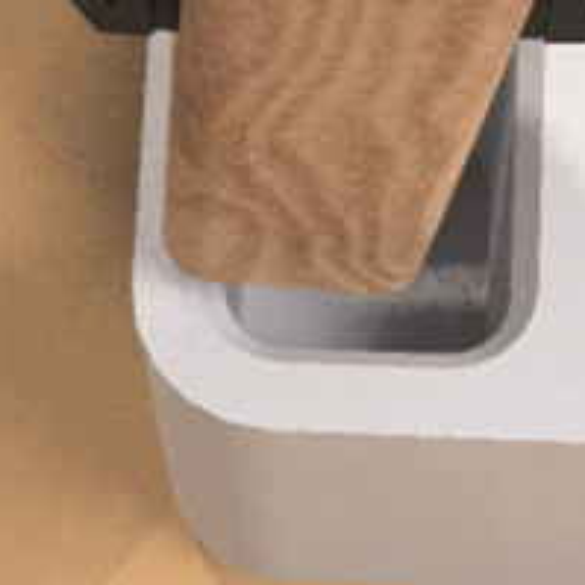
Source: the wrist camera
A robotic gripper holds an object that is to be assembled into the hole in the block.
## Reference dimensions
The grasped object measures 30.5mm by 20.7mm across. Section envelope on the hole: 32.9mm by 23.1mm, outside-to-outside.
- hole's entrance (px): [373, 149]
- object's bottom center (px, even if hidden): [297, 114]
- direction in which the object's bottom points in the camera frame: [-0.11, 0.17, 0.98]
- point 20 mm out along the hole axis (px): [383, 3]
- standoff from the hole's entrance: 1.4 mm
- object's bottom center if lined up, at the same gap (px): [374, 140]
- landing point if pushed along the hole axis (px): [297, 123]
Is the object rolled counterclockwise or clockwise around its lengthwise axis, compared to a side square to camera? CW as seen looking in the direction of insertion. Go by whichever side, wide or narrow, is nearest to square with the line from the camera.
counterclockwise
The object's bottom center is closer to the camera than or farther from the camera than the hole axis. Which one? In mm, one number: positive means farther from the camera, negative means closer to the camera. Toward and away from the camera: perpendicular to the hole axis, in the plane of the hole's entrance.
2.1
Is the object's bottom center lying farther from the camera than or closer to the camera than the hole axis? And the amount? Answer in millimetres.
farther, 2.1 mm
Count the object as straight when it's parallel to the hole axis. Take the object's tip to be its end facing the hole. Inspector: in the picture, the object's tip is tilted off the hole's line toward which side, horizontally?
Left
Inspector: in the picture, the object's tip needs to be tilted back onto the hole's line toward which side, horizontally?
Right
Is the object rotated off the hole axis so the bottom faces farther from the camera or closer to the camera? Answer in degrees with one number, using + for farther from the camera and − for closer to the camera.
0
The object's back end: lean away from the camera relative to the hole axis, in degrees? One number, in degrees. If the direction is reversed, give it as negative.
0
